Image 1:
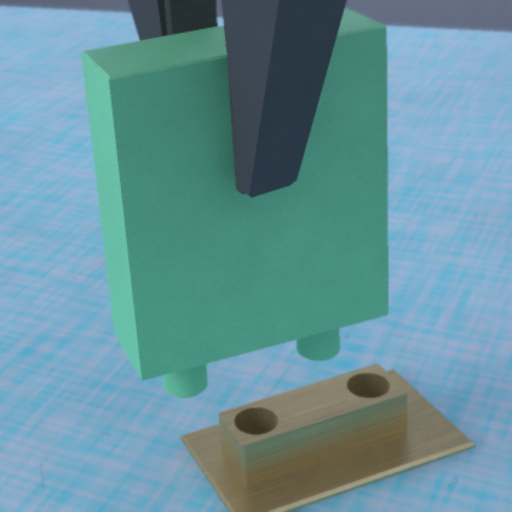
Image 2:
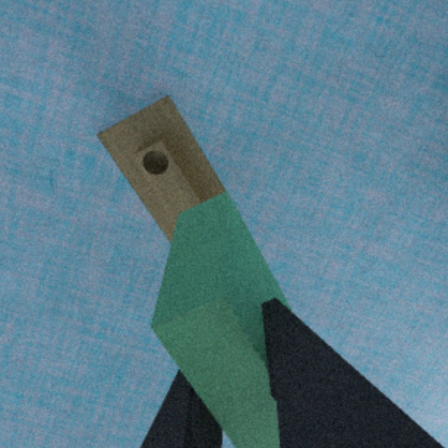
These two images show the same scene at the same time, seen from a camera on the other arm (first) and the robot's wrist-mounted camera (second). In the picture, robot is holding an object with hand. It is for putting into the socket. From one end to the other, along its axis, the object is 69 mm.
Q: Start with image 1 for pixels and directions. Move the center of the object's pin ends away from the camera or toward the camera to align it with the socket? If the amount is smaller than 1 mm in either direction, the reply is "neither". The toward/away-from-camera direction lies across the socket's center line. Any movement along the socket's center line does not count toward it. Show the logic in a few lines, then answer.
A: Image 1: leading end at [253, 368], socket at [313, 402]
Image 2: leading end at [237, 249], socket at [175, 193]
Let g be the gap along the axis, d the offset away from image 1's camera, and s the offset to the right in image 1
s ≈ -12.3 mm
In image 1 it looks 6.7 mm out along the axis: 0.81 g + 0.59 d + 0.02 s = 6.7
In image 2 it looks 26.6 mm across the axis (right is positive): -0.94 d - 0.33 s = 26.6
Solving: g = 26.0 mm, d = -24.0 mm
Final answer: Away

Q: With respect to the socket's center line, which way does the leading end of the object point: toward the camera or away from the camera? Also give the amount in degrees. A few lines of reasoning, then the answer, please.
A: If it were straight, the object would be seen about 56° from end-on
It's seen about 56° from end-on
Its tail end leans 56 - 56 = 0°
Final answer: 0°

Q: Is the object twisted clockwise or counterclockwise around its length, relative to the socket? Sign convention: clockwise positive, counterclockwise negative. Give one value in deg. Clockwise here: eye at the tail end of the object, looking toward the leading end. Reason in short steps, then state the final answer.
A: Across its leading end, its midline runs from [165, 392] to [337, 345]
Matched to the socket, that would run from [166, 393] to [335, 343]
So it's rolled about 2° clockwise
Final answer: 2

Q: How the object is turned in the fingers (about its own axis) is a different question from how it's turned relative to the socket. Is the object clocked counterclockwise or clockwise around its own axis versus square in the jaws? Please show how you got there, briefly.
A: Across its leading end, its midline runs from [165, 392] to [337, 345]
Square in the fingers, that would run from [171, 399] to [329, 339]
So it's rolled about 9° clockwise
Final answer: Clockwise

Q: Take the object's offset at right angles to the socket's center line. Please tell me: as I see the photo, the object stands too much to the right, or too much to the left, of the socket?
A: Too much to the left

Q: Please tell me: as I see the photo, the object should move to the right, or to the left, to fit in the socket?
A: To the right
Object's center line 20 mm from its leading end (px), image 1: [247, 280]
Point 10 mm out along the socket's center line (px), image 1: [311, 365]
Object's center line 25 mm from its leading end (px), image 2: [238, 287]
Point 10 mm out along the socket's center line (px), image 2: [172, 203]
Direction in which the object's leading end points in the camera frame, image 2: [-0.05, -0.39, 0.92]
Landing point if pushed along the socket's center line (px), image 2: [236, 218]
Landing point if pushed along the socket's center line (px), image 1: [260, 473]

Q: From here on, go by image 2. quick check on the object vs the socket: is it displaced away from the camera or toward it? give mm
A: away from the camera, 8.1 mm

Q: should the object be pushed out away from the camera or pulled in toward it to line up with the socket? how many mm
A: pulled in toward the camera, 8.1 mm
